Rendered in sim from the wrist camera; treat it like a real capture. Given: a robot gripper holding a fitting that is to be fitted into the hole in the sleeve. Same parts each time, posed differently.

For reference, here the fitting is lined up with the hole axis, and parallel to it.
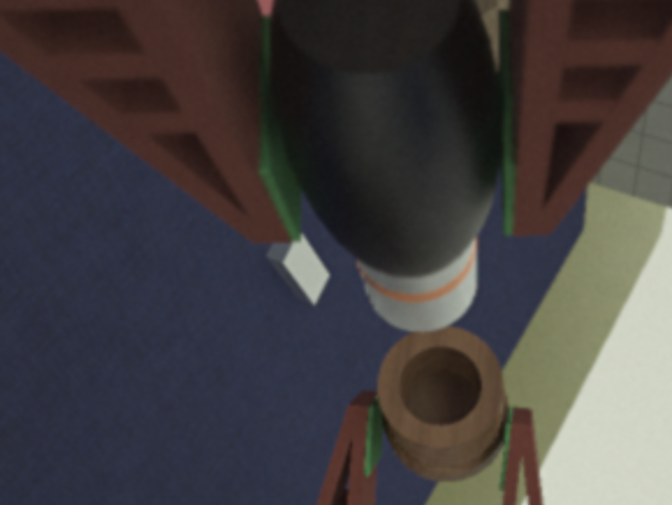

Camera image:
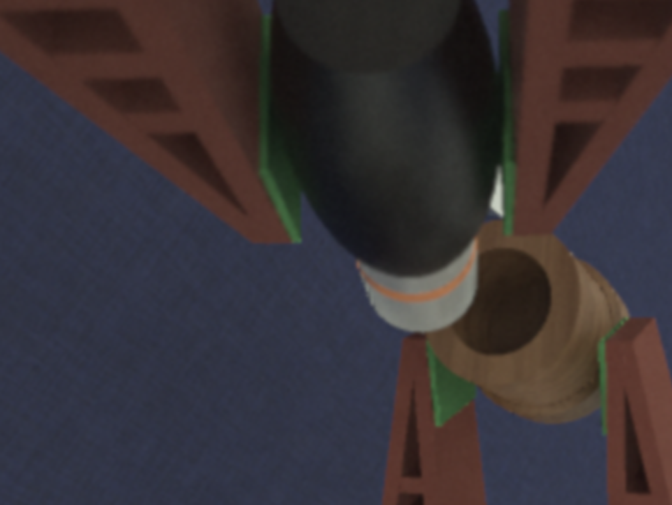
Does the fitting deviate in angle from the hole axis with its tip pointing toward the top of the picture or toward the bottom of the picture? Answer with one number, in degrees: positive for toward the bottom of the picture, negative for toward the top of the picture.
5

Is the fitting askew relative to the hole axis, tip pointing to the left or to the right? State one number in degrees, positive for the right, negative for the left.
-20
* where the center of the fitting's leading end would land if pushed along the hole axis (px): (445, 297)

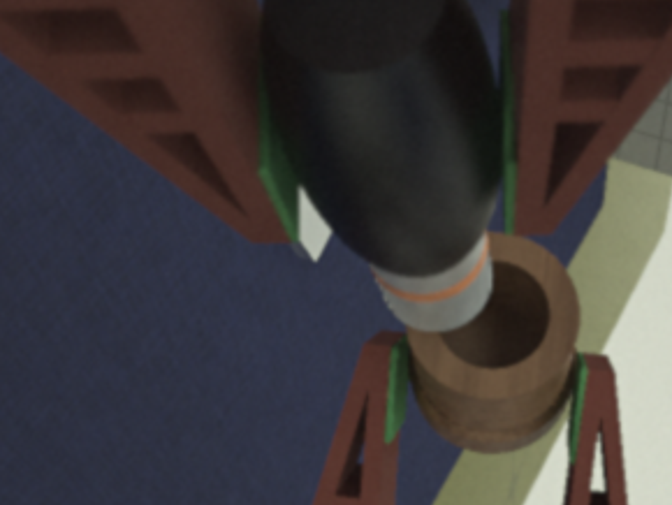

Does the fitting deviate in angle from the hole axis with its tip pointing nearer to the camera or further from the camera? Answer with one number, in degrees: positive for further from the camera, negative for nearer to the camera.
0

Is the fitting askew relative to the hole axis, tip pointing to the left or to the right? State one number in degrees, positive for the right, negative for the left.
3
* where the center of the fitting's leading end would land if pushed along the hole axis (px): (437, 282)

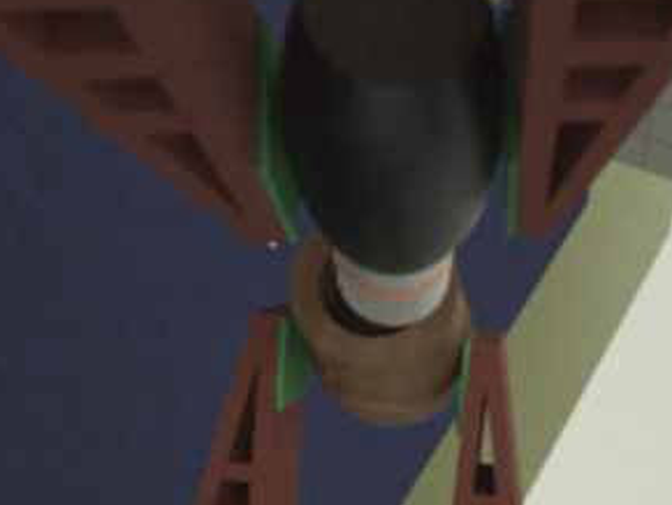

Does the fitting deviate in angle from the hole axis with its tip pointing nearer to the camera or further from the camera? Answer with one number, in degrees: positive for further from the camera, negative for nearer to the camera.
4

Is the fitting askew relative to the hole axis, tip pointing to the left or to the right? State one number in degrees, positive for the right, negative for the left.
-5
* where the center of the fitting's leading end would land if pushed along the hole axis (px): (395, 284)

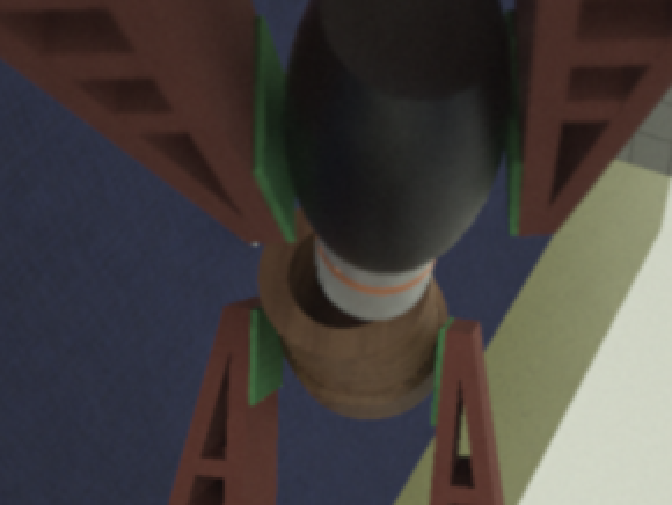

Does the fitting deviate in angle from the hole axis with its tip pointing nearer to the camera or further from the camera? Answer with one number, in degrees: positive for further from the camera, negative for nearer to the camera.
7

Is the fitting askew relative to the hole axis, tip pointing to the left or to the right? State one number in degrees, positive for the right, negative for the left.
-9
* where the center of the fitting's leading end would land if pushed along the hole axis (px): (375, 273)

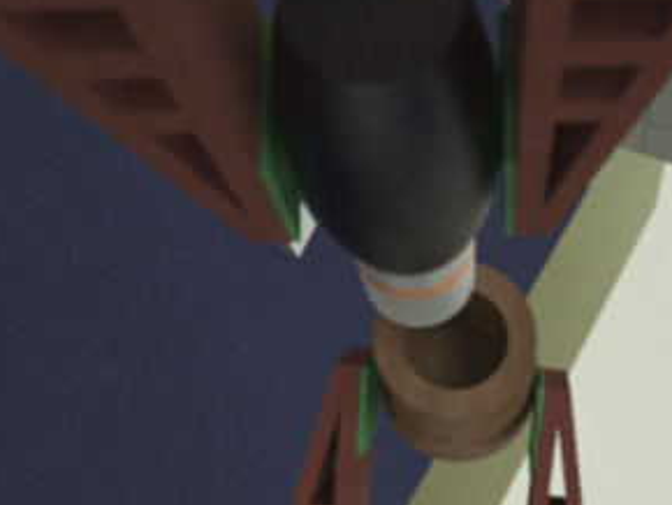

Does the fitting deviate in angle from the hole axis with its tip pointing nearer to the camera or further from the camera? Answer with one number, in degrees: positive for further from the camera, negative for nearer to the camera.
0

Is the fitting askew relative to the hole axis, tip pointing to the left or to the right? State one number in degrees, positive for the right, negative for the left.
0
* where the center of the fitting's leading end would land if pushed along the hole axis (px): (423, 300)

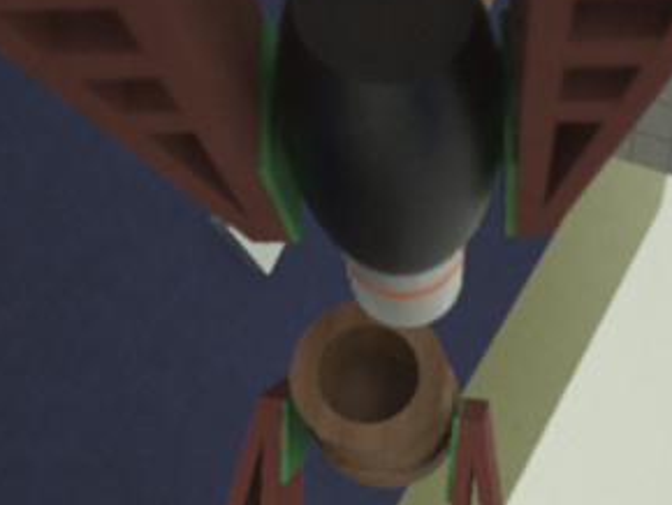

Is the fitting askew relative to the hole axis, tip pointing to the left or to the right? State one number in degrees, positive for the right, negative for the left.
-3
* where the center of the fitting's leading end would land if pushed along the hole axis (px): (415, 316)

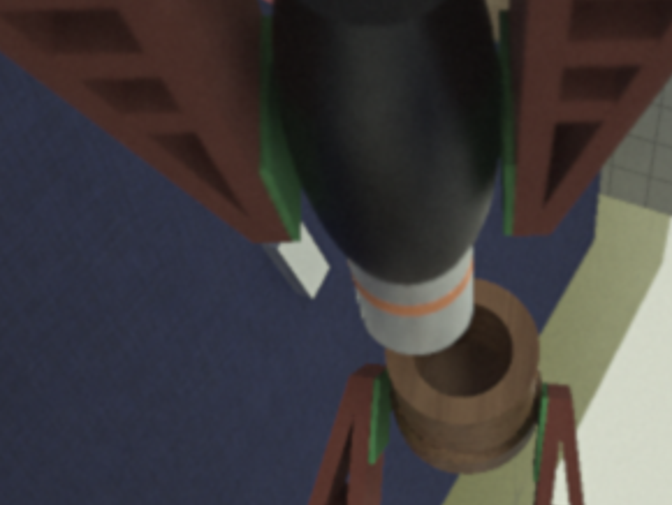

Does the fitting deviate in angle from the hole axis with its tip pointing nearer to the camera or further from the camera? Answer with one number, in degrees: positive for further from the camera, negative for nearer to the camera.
-5

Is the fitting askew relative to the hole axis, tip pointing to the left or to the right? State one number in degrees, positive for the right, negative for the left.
-2
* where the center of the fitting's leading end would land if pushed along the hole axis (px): (426, 352)
